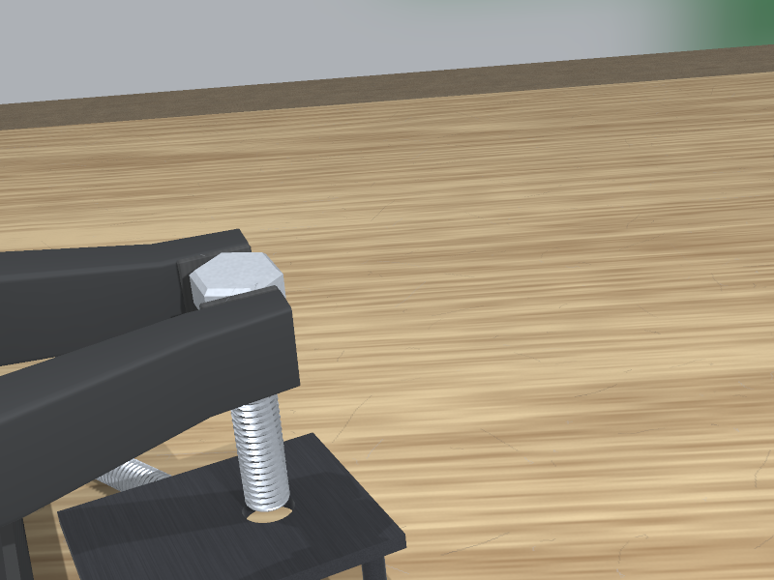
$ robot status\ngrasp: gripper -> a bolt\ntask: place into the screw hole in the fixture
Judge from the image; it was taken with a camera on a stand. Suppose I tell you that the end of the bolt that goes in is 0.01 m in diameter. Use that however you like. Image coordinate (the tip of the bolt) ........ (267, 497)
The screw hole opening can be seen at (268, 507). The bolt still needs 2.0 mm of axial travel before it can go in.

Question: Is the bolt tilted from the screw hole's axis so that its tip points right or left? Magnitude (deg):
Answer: 0 degrees

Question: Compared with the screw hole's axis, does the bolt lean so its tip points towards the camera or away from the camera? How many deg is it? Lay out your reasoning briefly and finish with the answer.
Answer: Tip at (267, 497)
50 mm back along its center line: (239, 299)
If it were straight, that would be at (235, 282)
The difference has a component of 14.5 px towards the camera
At about 1.86 px/mm, that's 14.5 / 1.86 = 7.8 mm
Its upper end leans asin(7.8 / 50) = 9° that way, so its tip points away from the camera
=> Away, 9 degrees

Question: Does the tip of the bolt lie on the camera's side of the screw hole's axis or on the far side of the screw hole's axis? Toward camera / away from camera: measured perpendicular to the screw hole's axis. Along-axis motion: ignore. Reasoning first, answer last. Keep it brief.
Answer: Tip at (267, 497), screw hole at (268, 507)
Gap along the axis ≈ 2.0 mm
Pushed straight in, it lands at (268, 505)
Its miss has a component of 2.4 px away from the camera
Scale that way ≈ 2.53 px/mm
Offset = 2.4 / 2.53 = 0.9 mm
=> Far side

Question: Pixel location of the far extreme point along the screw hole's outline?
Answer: (266, 493)

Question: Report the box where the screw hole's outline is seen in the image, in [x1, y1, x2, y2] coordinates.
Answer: [242, 493, 294, 522]

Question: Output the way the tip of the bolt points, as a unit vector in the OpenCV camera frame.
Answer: [0.05, 0.86, 0.51]
